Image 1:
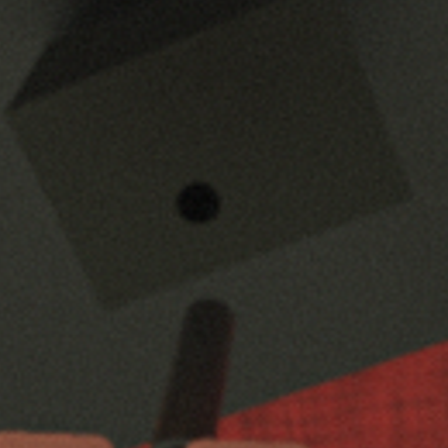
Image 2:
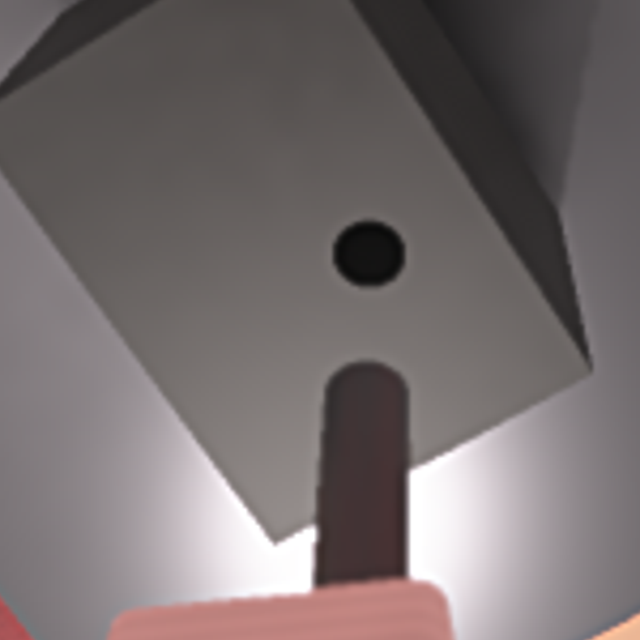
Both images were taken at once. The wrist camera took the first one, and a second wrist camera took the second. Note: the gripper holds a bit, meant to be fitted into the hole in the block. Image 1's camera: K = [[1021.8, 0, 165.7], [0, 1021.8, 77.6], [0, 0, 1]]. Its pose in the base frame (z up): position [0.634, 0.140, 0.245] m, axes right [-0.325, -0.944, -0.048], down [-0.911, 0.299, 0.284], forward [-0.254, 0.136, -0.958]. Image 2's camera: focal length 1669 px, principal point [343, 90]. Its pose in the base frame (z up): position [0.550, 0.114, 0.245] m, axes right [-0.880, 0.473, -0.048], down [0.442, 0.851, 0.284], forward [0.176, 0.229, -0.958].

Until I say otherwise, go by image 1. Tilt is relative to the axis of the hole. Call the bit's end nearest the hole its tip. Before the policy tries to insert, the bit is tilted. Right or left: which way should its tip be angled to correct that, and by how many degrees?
Left, 6 degrees
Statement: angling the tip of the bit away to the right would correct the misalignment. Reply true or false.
false
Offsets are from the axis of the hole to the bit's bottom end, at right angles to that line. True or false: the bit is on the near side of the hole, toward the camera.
False
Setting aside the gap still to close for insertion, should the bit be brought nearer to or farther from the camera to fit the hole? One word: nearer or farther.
nearer
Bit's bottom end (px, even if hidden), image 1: [210, 319]
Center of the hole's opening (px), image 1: [198, 203]
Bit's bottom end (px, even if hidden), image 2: [367, 392]
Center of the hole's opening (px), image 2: [369, 254]
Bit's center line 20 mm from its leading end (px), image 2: [360, 581]
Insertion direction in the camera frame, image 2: [0.05, -0.28, 0.96]
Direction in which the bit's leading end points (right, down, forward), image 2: [0.03, -0.38, 0.92]
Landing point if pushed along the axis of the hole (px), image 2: [379, 232]
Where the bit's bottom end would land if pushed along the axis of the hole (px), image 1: [211, 211]
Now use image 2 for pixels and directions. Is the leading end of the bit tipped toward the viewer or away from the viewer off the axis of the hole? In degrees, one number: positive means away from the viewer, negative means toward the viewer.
-6
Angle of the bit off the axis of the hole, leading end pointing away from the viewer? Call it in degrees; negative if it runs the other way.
-6
